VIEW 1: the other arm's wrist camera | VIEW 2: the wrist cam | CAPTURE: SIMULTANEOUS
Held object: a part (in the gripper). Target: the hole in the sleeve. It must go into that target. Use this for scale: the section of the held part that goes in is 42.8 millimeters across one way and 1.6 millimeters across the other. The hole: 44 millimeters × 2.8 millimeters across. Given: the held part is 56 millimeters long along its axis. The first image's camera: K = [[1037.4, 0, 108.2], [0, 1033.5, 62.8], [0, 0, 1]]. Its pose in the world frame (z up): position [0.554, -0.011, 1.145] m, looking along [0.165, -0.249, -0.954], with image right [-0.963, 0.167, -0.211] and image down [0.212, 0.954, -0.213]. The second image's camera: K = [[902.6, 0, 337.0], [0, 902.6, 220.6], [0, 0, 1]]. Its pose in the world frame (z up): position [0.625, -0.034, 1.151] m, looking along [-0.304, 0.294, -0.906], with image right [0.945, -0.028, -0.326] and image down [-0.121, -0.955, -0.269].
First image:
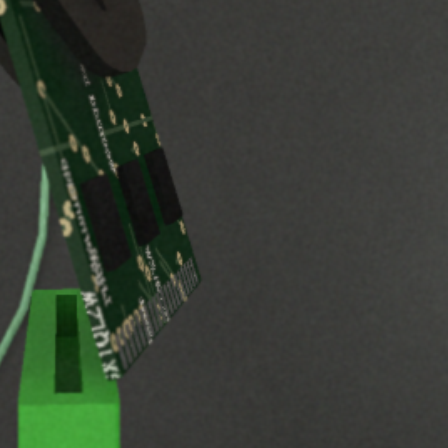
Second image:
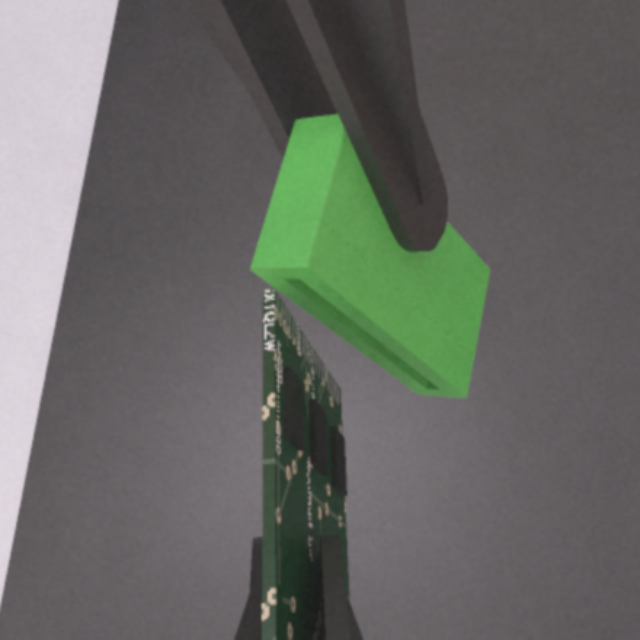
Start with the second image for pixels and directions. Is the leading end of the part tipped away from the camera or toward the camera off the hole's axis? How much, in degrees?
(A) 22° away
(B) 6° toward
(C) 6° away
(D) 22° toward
C

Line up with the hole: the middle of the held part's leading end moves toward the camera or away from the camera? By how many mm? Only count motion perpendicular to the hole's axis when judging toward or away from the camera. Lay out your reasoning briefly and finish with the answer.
The second image: leading end at (306, 344), hole at (370, 340)
The first image: leading end at (162, 323), hole at (67, 335)
Let g be the gap along the axis, d the offset away from the second image's camera, and s the offset to the right in the second image
s ≈ -9.4 mm
In the second image it looks 3.0 mm out along the axis: 0.95 g + 0.3 d + 0.01 s = 3.0
In the first image it looks 11.4 mm across the axis (right is positive): 0.58 d - 0.81 s = 11.4
Solving: g = 1.2 mm, d = 6.5 mm
Answer: Toward, 6.5 mm

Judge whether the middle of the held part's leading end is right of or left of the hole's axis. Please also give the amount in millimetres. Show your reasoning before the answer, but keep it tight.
Leading end at (306, 344), hole at (370, 340)
Gap along the axis ≈ 1.2 mm
Pushed straight in, it lands at (308, 337)
Its miss has a component of 60.7 px left
Scale that way ≈ 6.44 px/mm
Offset = 60.7 / 6.44 = 9.4 mm
Answer: Left, 9.4 mm

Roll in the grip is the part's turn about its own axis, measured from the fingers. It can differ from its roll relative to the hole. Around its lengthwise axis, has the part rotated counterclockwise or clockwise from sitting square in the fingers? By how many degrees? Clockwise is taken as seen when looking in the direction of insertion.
Counterclockwise, 15°

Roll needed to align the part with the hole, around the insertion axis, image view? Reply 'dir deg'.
ccw 19

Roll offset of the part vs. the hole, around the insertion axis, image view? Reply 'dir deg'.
cw 19

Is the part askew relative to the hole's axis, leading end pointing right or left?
Left

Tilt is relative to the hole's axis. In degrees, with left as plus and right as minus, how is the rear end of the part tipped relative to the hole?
-15°
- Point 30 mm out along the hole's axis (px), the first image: (65, 85)
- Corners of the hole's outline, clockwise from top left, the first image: (56, 294), (76, 294), (83, 392), (54, 393)
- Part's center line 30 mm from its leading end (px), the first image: (91, 85)
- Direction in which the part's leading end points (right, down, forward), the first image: [0.29, 0.96, -0.06]
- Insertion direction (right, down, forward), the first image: [0.01, 1.00, 0.00]
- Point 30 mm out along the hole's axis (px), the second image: (322, 543)
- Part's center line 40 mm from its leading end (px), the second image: (313, 619)
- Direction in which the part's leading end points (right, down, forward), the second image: [-0.04, -0.86, 0.50]
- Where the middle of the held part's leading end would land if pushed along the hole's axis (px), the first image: (162, 333)
